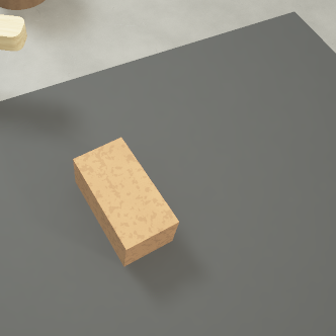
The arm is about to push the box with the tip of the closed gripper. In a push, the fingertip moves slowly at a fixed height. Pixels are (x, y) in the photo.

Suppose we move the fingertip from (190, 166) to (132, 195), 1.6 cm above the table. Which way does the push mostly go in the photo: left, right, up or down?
left

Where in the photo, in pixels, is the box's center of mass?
(122, 200)

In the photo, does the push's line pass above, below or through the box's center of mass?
Through it

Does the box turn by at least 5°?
No
